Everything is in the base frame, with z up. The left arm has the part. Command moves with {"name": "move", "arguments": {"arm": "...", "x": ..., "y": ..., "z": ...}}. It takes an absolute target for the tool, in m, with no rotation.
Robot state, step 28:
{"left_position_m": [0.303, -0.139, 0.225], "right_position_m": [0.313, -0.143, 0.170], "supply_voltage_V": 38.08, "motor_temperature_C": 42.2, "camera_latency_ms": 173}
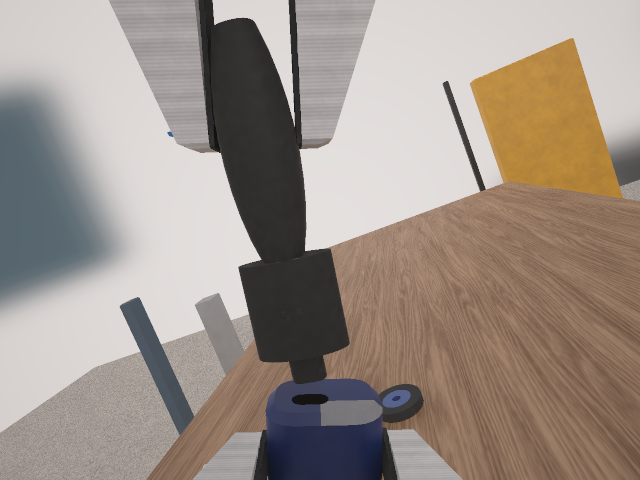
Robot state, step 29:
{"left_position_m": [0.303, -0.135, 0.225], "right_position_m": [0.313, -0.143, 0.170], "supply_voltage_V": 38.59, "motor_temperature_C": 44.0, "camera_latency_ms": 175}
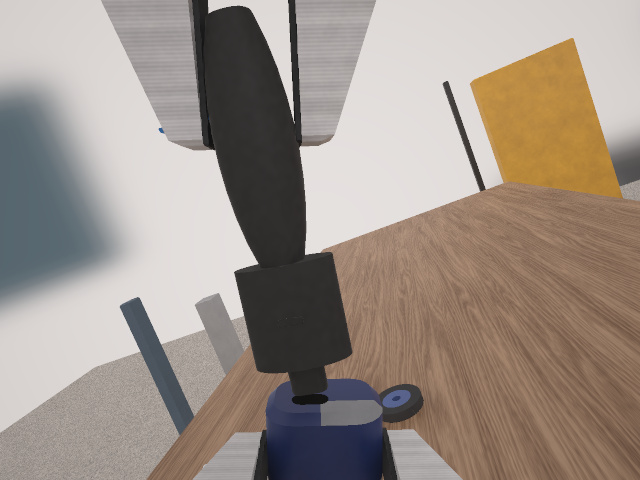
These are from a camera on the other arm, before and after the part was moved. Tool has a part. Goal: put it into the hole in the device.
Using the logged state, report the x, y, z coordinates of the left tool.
[0.303, -0.135, 0.225]

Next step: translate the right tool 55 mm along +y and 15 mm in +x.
{"name": "move", "arguments": {"arm": "right", "x": 0.328, "y": -0.088, "z": 0.170}}

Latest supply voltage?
38.59 V
